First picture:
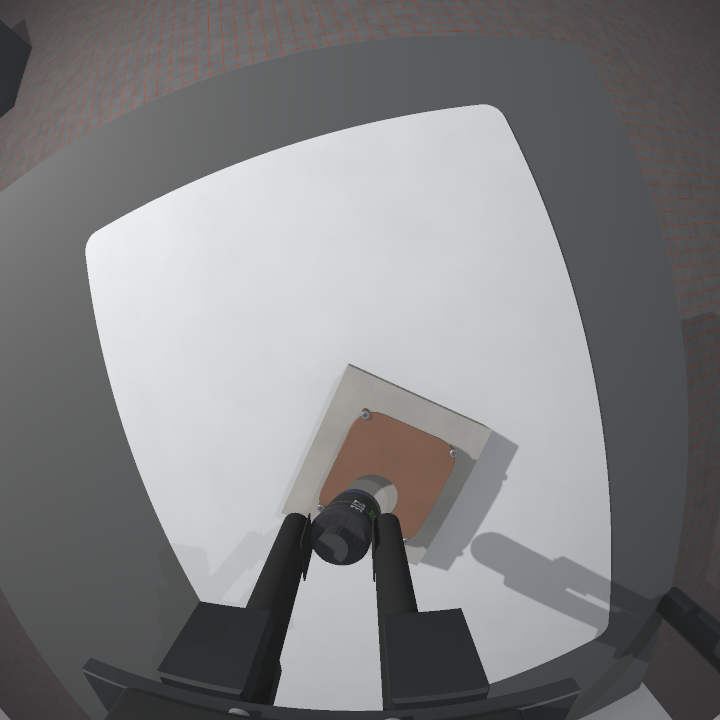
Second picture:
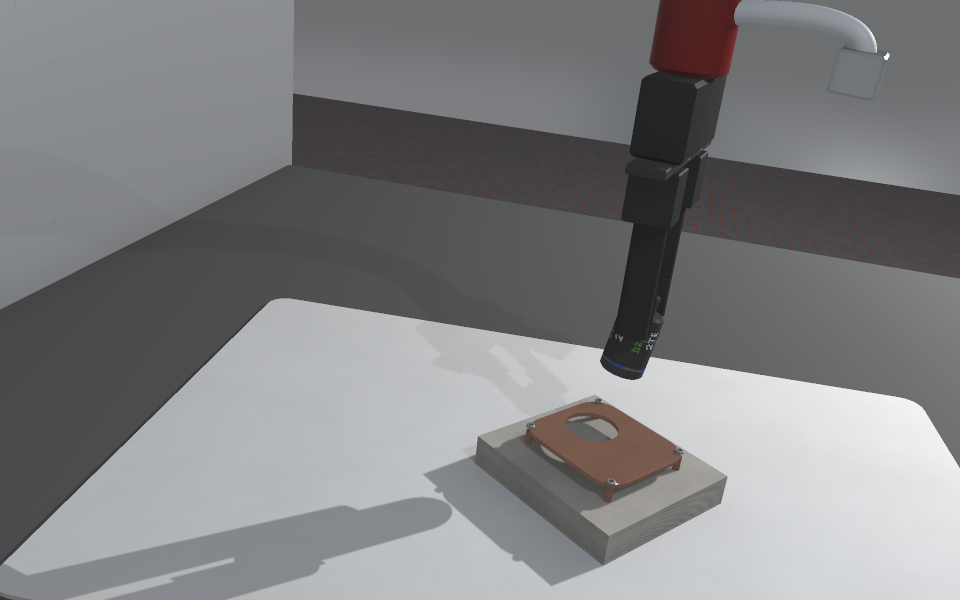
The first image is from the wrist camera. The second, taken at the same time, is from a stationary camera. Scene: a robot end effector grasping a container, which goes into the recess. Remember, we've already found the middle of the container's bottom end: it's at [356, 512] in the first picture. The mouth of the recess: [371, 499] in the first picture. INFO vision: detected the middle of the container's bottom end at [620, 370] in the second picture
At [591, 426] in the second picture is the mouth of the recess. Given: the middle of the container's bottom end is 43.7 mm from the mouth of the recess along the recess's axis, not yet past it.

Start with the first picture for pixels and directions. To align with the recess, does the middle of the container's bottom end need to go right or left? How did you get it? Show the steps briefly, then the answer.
Leading end at [356, 512], recess at [371, 499]
Gap along the axis ≈ 43.7 mm
Pushed straight in, it lands at [357, 486]
Its miss has a component of 14.2 px left
Scale that way ≈ 1.4 px/mm
Offset = 14.2 / 1.4 = 10.1 mm
Final answer: right

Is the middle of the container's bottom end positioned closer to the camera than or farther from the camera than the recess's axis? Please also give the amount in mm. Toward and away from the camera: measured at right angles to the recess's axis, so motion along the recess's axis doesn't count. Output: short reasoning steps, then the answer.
The first picture: leading end at [356, 512], recess at [371, 499]
The second picture: leading end at [620, 370], recess at [591, 426]
Let g be the gap along the axis, d the offset away from the first picture's camera, and s the offset to the right in the first picture
s ≈ -10.1 mm
In the first picture it looks 7.7 mm out along the axis: 0.41 g + 0.91 d + 0.04 s = 7.7
In the second picture it looks 41.4 mm out along the axis: 0.86 g + 0.12 d - 0.49 s = 41.4
Solving: g = 43.9 mm, d = -10.9 mm
Final answer: 10.9 mm closer

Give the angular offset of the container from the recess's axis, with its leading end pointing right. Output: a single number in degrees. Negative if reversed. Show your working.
Leading end at [356, 512]
50 mm back along its center line: [335, 542]
If it were straight, that would be at [354, 556]
The difference has a component of 18.5 px left
At about 2.11 px/mm, that's 18.5 / 2.11 = 8.8 mm
Its rear end leans asin(8.8 / 50) = 10° that way, so its leading end points right
Final answer: 10

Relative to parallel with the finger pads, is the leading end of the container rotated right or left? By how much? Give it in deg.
10° right

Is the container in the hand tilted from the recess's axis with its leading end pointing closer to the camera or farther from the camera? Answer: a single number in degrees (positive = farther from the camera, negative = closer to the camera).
9

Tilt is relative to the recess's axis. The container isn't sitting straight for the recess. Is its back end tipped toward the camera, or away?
Toward
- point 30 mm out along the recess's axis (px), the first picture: [372, 517]
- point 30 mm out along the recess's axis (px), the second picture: [598, 389]
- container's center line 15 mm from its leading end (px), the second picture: [627, 351]
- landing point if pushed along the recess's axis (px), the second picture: [610, 424]
